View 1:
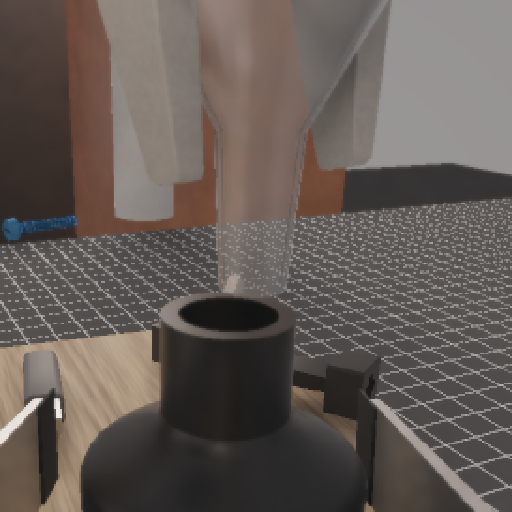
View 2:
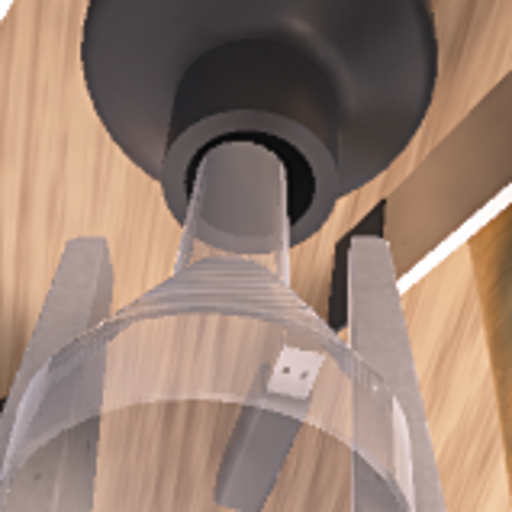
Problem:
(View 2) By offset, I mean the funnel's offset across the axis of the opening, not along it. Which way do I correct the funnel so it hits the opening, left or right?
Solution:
right
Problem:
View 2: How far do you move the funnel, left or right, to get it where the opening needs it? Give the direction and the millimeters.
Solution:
1.0 mm right
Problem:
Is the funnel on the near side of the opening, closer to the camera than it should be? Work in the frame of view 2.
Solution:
Yes
